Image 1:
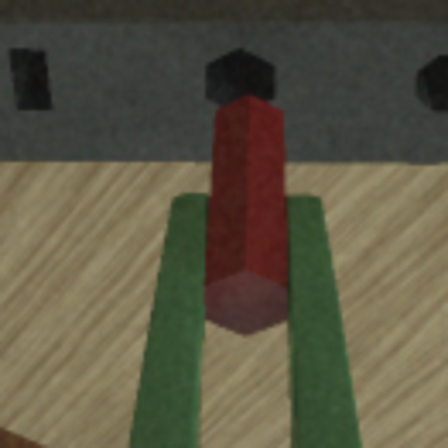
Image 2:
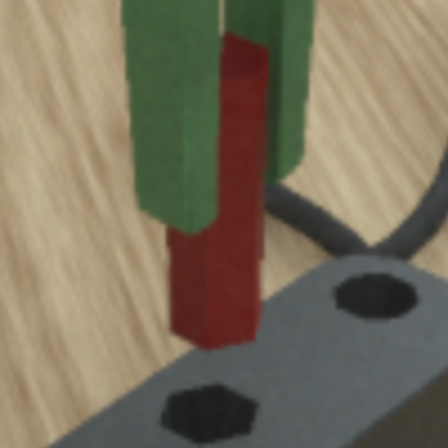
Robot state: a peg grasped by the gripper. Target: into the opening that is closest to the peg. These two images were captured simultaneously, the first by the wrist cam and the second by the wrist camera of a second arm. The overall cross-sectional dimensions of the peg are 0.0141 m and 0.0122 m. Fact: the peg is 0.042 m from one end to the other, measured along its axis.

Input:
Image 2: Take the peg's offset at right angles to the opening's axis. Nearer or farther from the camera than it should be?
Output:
farther
